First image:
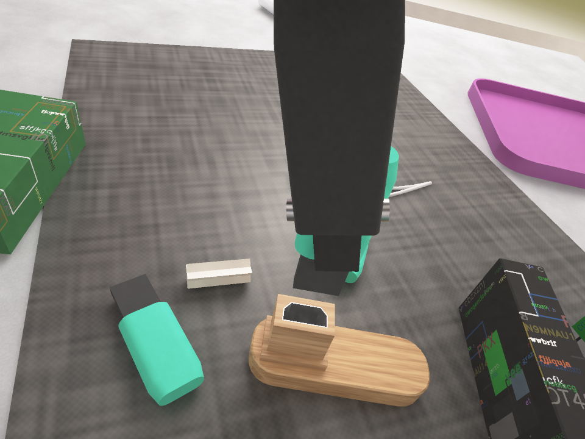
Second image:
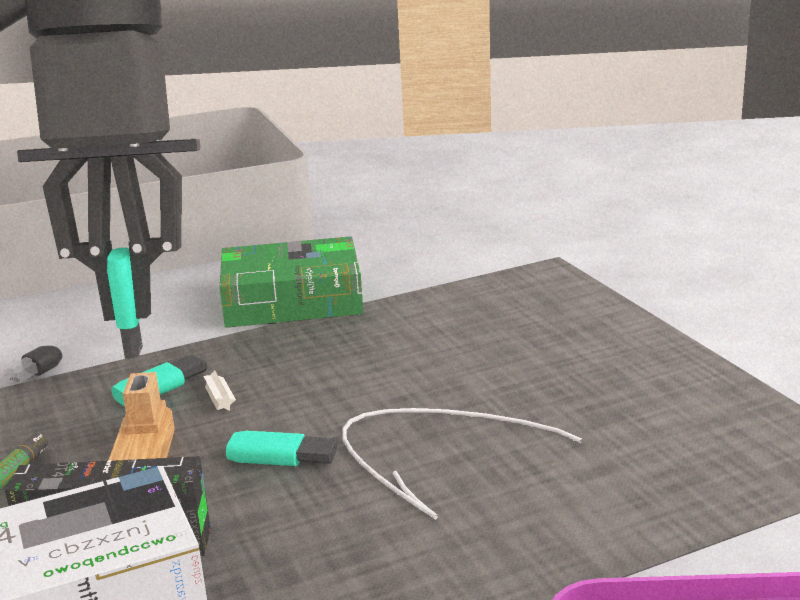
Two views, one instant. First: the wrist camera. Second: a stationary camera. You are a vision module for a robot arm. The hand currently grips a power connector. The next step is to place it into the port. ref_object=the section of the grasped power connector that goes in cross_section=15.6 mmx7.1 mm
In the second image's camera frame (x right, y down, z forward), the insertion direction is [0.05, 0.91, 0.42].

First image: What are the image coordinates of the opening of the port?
[305, 314]
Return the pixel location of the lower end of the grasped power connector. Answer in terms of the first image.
[316, 284]
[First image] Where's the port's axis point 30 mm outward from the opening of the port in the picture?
[324, 262]
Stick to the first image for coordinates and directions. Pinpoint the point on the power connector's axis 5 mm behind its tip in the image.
[319, 275]
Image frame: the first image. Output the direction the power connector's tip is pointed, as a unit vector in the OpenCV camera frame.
[-0.17, 0.71, 0.68]
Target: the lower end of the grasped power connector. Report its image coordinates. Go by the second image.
[134, 351]
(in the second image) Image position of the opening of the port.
[139, 382]
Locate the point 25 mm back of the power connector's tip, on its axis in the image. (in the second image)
[127, 308]
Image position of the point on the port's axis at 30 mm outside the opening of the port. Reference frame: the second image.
[131, 332]
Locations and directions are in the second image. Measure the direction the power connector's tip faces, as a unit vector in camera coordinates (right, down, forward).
[0.05, 0.91, 0.41]
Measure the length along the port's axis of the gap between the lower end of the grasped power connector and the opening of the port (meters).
0.0186
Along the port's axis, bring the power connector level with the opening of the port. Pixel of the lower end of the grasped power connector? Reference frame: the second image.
[139, 382]
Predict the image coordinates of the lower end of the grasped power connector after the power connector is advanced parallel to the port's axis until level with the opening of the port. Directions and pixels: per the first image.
[305, 314]
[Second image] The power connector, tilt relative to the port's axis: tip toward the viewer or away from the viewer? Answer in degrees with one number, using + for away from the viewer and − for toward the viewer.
-0.4
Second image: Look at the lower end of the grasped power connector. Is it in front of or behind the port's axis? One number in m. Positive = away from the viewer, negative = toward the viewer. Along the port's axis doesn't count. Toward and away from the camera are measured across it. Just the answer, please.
0.0001
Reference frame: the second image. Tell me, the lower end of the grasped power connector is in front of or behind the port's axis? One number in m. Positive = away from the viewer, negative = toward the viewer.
0.0001
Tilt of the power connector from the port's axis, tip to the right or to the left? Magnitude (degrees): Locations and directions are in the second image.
0.3 degrees left
